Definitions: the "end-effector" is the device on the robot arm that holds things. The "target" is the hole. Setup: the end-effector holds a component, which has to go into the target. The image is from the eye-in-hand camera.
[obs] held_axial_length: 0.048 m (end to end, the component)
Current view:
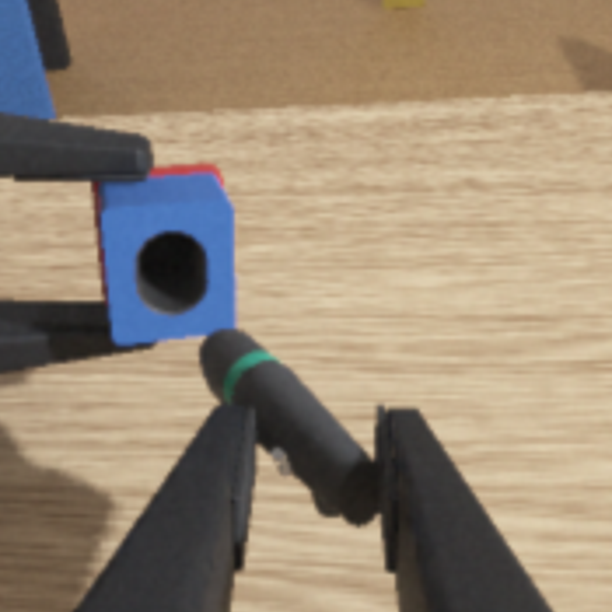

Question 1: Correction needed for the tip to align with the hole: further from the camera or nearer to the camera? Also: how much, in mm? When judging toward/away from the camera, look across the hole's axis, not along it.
nearer, 10.9 mm
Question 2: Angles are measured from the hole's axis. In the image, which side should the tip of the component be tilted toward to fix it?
Right
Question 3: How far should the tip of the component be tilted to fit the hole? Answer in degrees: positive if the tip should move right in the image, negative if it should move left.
+18°
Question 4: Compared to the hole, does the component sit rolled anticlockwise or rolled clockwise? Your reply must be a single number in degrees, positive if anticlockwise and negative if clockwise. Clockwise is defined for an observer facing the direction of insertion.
17
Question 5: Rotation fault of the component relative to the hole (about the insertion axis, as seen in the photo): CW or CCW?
CCW
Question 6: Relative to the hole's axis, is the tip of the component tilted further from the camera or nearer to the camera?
nearer
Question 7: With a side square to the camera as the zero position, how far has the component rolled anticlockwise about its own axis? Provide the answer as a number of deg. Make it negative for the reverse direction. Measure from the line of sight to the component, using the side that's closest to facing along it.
-19
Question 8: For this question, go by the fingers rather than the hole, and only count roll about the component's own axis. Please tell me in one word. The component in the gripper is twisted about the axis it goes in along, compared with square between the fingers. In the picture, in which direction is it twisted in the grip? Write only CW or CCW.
CCW
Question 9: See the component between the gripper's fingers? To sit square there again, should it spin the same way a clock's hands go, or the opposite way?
It should spin the same way as a clock's hands, by 14°.
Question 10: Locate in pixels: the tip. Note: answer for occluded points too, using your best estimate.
(219, 353)
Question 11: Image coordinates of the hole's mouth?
(172, 274)
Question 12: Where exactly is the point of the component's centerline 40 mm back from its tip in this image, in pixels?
(335, 467)
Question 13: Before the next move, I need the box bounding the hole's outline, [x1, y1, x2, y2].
[138, 233, 205, 312]
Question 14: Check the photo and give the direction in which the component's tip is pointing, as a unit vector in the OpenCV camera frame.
[-0.55, -0.44, 0.71]
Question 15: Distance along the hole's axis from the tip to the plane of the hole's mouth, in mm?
21.3 mm
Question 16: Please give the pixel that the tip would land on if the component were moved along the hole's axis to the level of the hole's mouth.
(204, 310)
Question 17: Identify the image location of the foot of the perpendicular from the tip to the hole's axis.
(183, 314)
